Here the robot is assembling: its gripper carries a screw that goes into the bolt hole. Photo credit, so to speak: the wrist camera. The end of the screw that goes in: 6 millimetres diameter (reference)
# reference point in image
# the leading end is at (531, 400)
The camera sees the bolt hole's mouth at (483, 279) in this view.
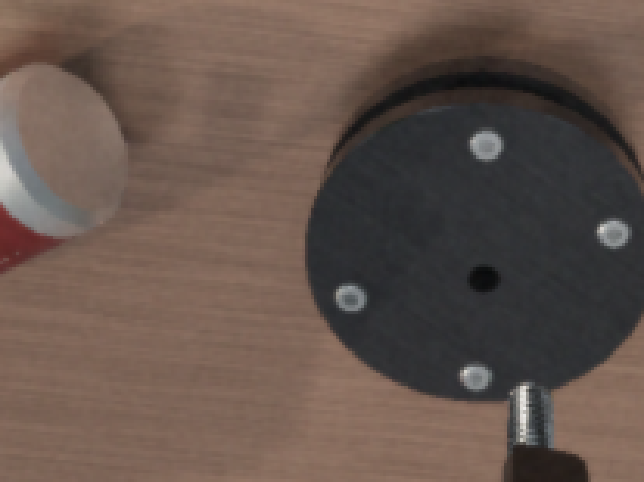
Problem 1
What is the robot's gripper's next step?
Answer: Move the screw 8 mm to the left and 23 mm away from the viewer. Then push it straight in.
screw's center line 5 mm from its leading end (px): (530, 429)
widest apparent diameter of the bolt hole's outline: 33 px
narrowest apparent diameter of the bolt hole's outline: 28 px
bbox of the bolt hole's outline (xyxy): [467, 265, 500, 293]
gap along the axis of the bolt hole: 55 mm
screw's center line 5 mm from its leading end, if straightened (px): (531, 429)
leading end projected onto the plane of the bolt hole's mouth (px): (528, 173)
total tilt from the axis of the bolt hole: 2°
